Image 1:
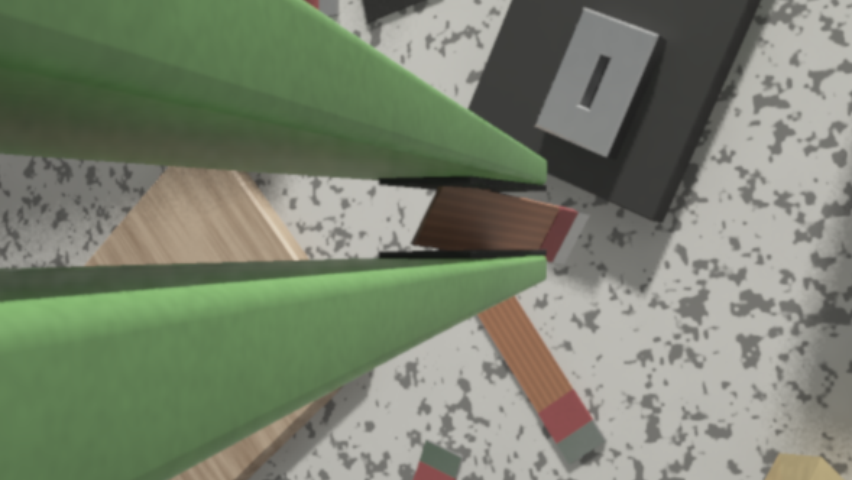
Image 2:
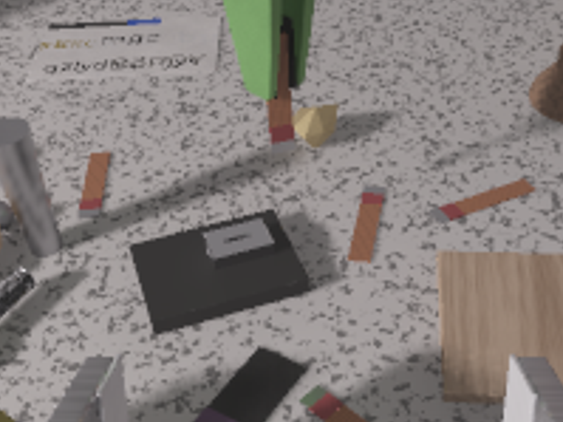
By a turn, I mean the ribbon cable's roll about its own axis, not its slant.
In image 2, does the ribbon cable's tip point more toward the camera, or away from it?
Away
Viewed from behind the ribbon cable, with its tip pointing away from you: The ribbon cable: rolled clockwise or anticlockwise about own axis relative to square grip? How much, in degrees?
Clockwise, 28°
